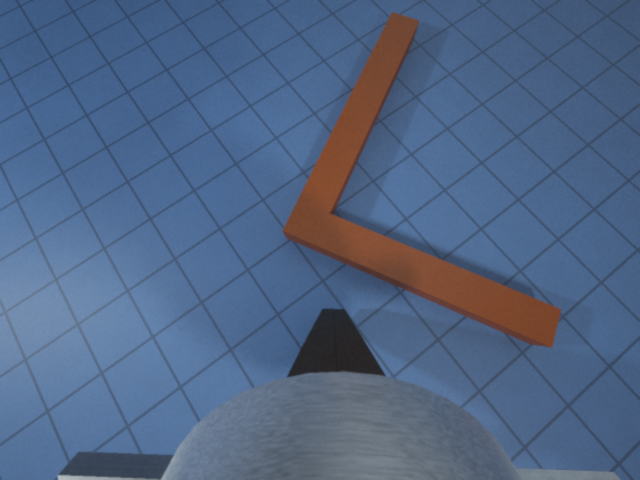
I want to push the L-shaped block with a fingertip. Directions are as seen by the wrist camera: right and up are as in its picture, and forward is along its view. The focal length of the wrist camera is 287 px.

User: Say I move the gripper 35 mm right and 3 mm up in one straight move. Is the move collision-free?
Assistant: Yes.
